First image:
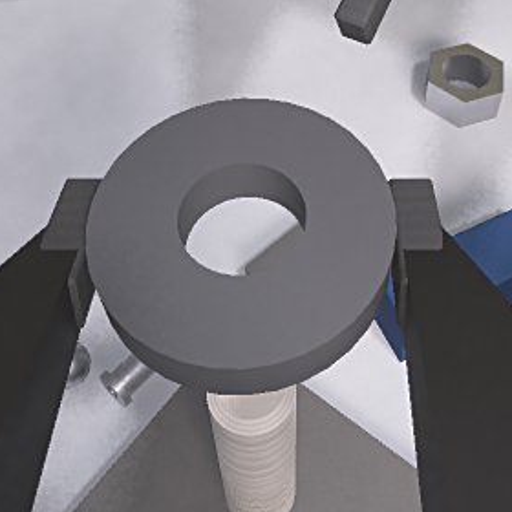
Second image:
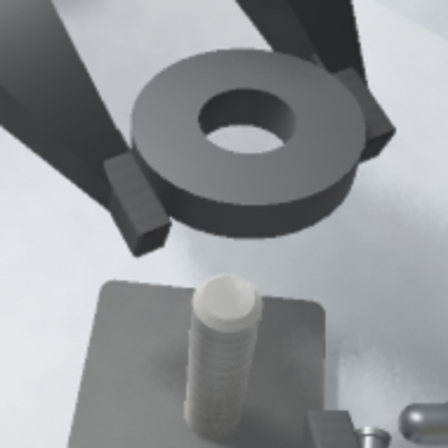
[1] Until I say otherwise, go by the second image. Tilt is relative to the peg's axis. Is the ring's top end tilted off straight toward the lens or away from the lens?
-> Away from the lens, 2.3 degrees.
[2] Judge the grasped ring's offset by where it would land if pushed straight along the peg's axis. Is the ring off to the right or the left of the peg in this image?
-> The left
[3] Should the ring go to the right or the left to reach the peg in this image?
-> The right
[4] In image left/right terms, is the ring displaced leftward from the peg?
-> Yes
